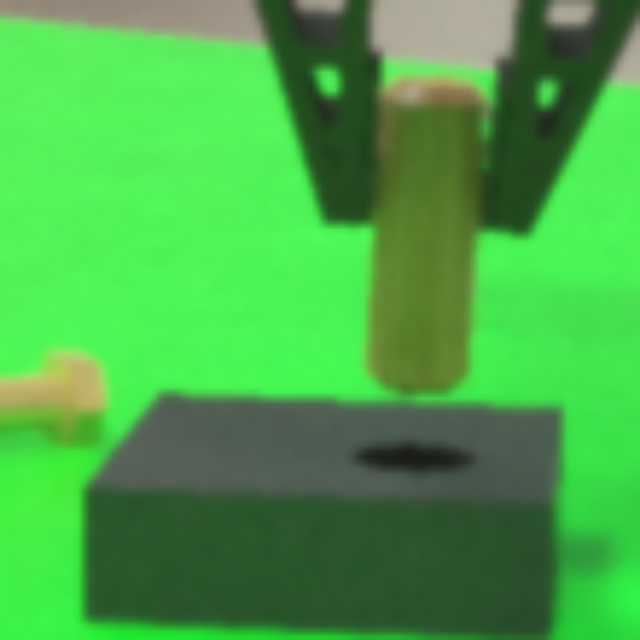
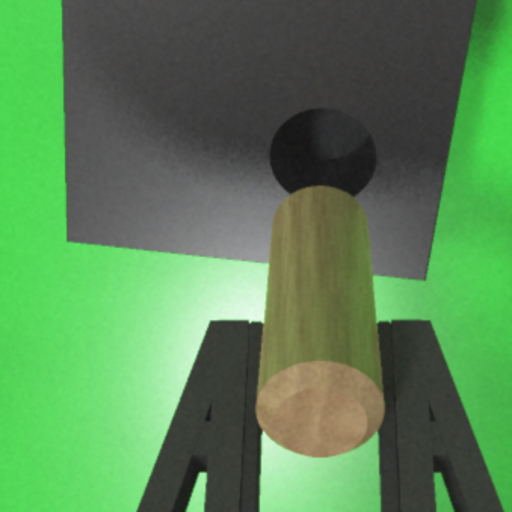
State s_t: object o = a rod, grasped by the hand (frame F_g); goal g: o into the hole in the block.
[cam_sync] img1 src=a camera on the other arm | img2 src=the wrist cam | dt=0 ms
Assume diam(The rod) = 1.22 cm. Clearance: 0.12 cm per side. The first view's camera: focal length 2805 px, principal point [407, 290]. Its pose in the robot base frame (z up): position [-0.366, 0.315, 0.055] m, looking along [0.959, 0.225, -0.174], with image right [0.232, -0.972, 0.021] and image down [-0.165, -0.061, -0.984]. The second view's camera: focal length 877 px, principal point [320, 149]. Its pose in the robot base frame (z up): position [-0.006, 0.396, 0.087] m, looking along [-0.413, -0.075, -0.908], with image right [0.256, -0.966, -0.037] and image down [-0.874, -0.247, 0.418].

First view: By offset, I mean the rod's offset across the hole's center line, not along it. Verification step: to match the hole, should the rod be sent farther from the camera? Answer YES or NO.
YES
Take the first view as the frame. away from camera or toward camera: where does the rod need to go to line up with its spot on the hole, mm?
away from camera, 4 mm
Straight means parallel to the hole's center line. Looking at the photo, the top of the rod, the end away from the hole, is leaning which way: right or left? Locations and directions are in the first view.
right
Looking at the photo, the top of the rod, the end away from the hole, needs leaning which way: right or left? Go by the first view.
left
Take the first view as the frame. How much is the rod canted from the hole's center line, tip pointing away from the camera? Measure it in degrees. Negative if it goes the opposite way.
3
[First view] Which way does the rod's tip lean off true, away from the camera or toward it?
Away
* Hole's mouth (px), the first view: [413, 457]
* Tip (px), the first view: [415, 386]
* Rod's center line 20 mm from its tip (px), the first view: [426, 214]
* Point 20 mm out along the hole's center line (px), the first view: [417, 288]
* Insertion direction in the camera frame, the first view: [-0.02, 0.98, 0.17]
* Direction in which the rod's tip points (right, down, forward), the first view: [-0.06, 0.97, 0.23]
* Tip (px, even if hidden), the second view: [320, 220]
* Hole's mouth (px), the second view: [322, 157]
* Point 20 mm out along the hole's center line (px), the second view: [317, 231]
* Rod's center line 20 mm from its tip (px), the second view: [320, 319]
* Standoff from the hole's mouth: 9 mm
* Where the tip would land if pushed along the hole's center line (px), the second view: [322, 186]
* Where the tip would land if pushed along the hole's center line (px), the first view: [414, 466]
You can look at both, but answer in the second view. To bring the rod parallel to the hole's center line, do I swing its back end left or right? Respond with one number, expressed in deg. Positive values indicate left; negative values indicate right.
2
